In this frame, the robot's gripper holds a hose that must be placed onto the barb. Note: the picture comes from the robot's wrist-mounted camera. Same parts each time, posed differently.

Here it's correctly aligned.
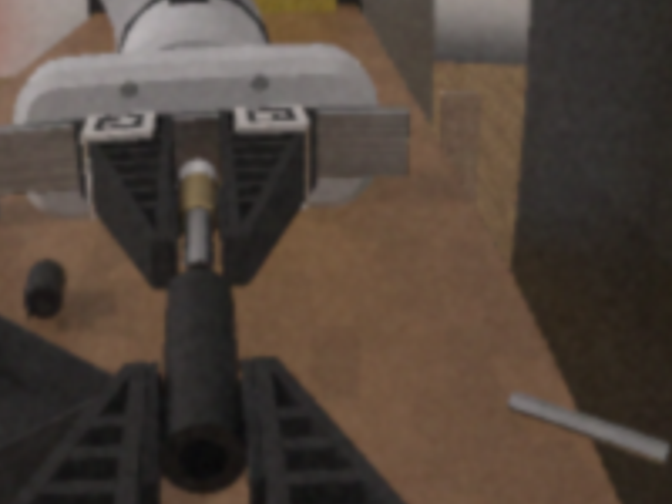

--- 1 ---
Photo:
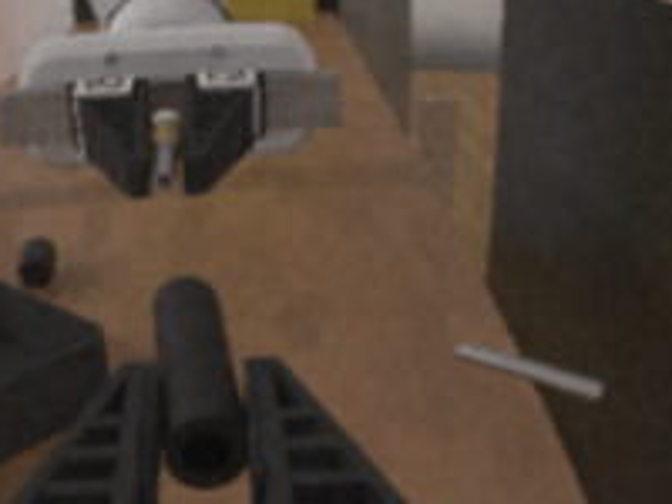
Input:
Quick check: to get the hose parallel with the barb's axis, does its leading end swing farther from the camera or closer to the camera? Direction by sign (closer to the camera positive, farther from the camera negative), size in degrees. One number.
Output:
2.4
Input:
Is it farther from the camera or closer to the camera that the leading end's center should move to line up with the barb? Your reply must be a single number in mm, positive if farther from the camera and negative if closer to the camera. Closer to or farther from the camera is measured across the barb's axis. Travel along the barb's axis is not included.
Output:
0.5
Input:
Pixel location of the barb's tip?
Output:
(165, 181)
